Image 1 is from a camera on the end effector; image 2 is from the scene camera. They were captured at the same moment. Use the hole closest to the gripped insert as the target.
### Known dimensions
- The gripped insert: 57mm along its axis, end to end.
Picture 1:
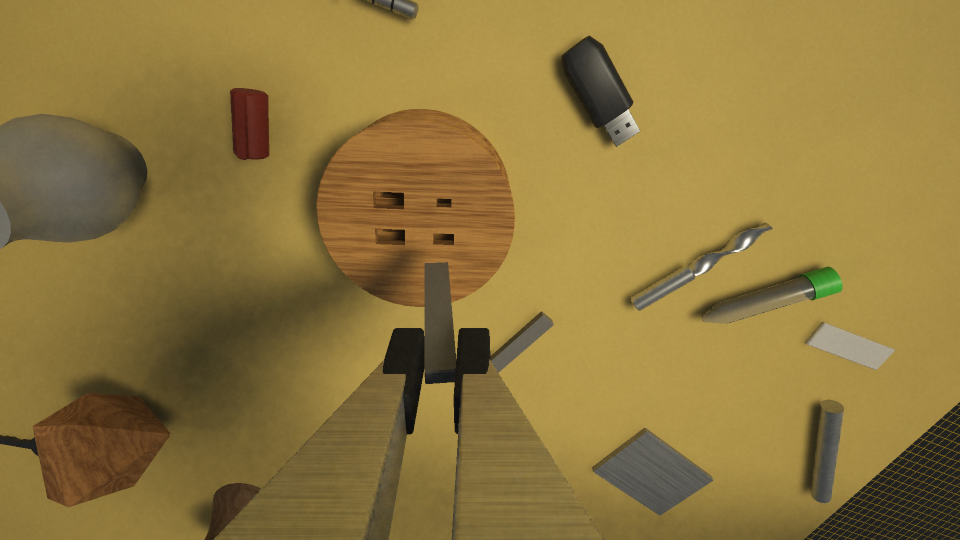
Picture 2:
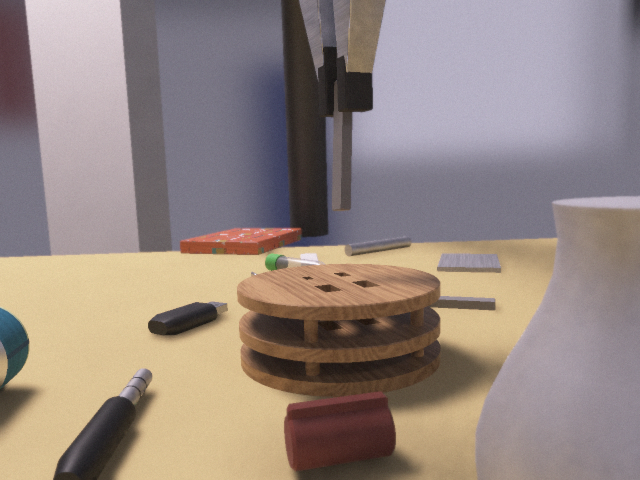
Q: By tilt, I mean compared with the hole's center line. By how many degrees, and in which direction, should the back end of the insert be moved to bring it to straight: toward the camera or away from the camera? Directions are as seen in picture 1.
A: 5°, toward the camera
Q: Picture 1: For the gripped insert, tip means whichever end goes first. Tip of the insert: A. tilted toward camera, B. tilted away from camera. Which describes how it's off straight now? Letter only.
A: A
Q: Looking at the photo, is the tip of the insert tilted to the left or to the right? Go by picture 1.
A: To the left.
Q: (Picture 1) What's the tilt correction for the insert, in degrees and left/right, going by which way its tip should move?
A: 7° right
